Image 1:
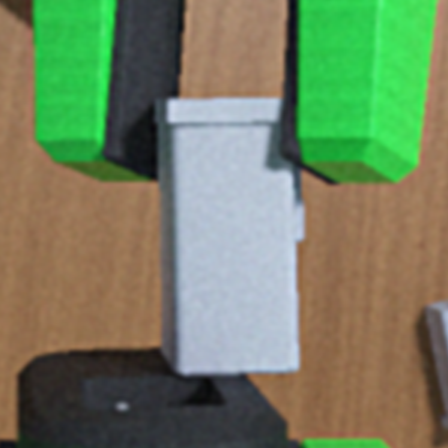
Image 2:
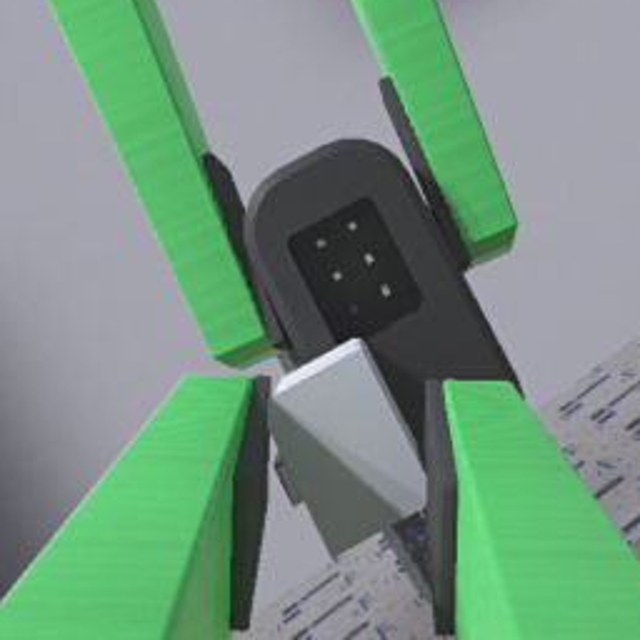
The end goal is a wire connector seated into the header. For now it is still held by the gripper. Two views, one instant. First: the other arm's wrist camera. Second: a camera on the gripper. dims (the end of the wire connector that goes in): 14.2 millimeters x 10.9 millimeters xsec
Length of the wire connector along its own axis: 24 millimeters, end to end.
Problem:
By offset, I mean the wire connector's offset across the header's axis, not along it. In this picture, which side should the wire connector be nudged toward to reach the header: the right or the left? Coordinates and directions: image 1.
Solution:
It should be nudged toward the left.
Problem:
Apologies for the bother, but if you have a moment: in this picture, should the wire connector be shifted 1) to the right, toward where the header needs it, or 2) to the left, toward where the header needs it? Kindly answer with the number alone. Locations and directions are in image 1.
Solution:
2
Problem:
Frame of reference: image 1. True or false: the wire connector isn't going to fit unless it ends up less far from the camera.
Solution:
True
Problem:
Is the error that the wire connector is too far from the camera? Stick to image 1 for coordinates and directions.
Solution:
Yes
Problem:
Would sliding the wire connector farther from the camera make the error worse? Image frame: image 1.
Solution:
Yes
